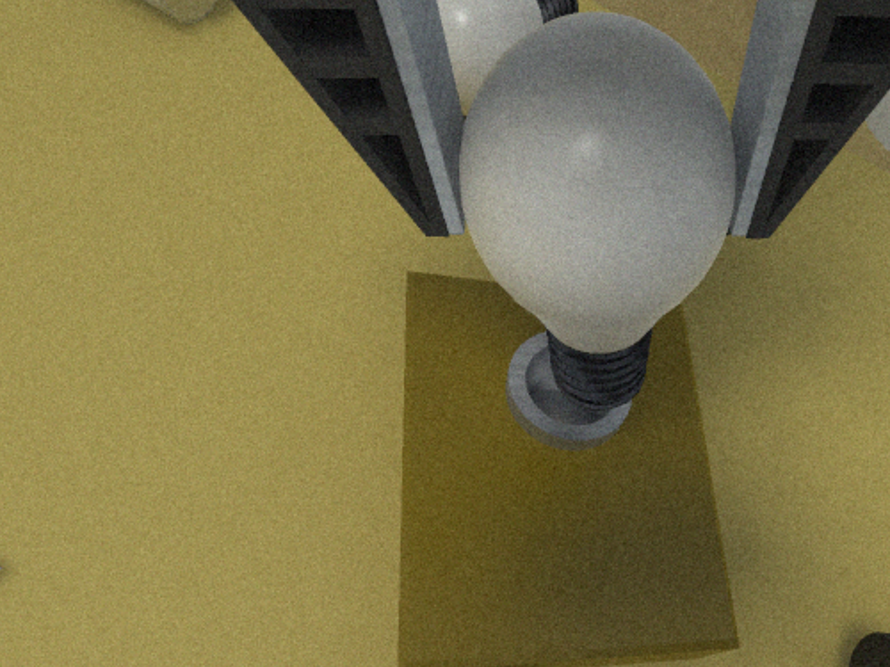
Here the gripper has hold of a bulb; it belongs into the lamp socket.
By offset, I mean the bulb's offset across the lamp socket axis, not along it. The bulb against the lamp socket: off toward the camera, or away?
toward the camera
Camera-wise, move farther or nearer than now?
Farther
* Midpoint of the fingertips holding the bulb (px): (598, 197)
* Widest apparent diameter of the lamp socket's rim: 95 px
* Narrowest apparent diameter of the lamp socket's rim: 77 px
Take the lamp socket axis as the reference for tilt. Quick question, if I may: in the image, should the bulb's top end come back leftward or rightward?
It should come back 14° rightward.
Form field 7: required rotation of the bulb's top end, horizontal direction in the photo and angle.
Right, 14°
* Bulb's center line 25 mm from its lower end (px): (598, 265)
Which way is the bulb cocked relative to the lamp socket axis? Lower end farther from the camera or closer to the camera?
Farther
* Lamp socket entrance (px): (572, 383)
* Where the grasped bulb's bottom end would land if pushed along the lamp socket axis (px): (585, 400)
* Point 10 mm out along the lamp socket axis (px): (584, 353)
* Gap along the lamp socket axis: 10.2 mm
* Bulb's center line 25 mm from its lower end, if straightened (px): (646, 270)
